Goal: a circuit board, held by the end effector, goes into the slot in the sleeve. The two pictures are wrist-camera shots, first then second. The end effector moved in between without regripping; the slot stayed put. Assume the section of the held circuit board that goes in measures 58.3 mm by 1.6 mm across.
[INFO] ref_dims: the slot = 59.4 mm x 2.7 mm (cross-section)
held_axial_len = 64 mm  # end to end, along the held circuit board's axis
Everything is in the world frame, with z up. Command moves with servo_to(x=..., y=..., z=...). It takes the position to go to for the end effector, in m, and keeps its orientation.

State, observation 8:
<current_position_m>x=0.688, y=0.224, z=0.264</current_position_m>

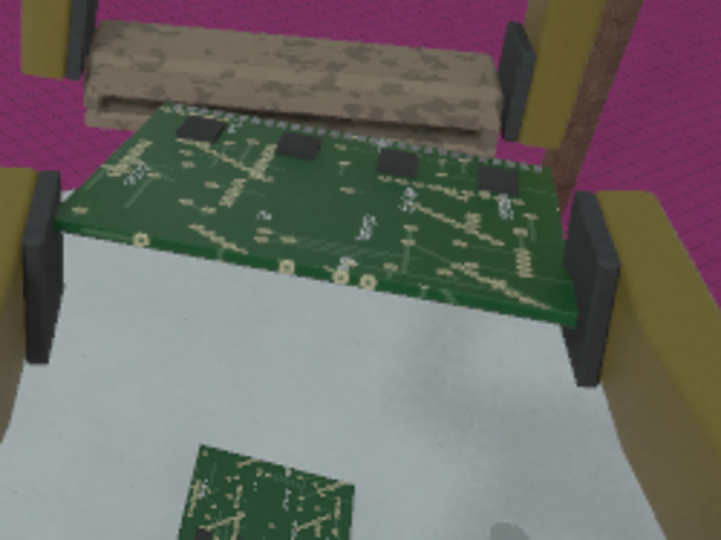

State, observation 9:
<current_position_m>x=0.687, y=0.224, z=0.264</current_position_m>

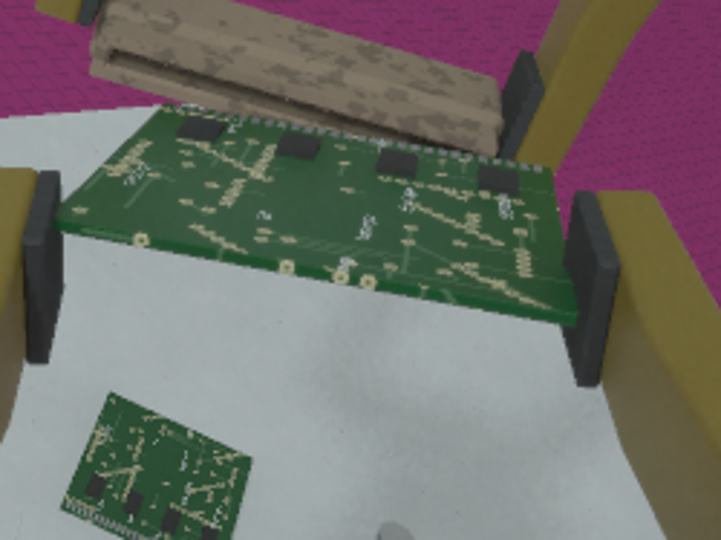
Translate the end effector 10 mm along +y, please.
servo_to(x=0.687, y=0.234, z=0.264)
